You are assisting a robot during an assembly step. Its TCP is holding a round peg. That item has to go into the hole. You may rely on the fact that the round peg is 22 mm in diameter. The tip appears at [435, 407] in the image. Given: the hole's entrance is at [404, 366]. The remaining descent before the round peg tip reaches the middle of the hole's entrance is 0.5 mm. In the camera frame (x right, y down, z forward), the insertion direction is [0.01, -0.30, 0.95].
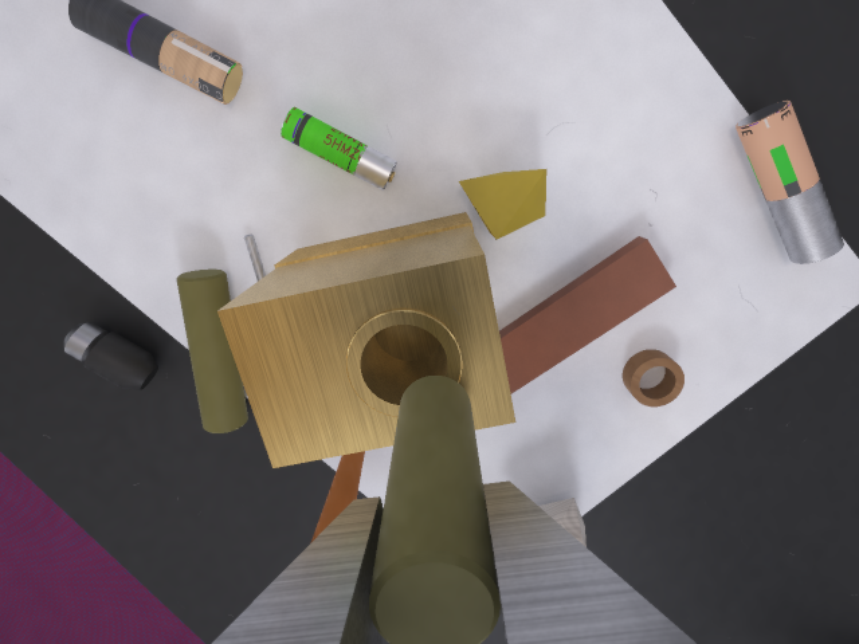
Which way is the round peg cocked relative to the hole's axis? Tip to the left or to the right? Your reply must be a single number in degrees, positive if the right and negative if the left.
1
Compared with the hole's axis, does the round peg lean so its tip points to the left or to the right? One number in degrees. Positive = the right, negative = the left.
1
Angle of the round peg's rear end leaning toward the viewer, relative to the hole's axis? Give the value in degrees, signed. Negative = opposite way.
2
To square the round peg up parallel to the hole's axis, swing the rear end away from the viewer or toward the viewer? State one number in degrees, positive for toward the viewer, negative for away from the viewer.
-2
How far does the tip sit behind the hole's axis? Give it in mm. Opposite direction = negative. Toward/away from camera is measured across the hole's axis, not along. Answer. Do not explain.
13
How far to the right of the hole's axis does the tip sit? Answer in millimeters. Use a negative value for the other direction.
10
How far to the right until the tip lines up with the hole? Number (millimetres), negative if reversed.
-10
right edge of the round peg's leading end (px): [466, 408]
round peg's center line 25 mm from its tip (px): [435, 447]
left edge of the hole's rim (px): [360, 363]
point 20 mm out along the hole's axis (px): [400, 394]
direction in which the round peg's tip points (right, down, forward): [0.01, -0.27, 0.96]
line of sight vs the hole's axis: 23°
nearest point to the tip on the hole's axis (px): [404, 366]
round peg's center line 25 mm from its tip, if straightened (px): [436, 450]
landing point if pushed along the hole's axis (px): [435, 406]
